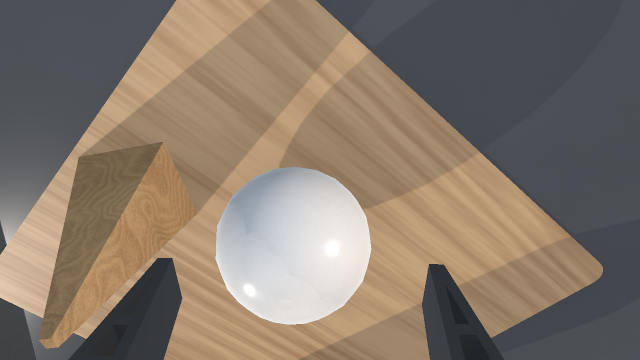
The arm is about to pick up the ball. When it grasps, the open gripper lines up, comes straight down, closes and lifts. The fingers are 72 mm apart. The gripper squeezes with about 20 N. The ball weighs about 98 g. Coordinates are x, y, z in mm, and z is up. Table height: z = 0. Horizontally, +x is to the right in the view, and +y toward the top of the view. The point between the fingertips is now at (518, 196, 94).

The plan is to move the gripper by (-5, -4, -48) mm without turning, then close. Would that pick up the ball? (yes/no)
no

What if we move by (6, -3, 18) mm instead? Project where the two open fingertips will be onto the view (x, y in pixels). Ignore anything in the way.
(182, 340) and (456, 348)

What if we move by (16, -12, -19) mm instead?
(247, 264) and (462, 269)

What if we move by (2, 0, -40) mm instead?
(215, 195) and (416, 199)
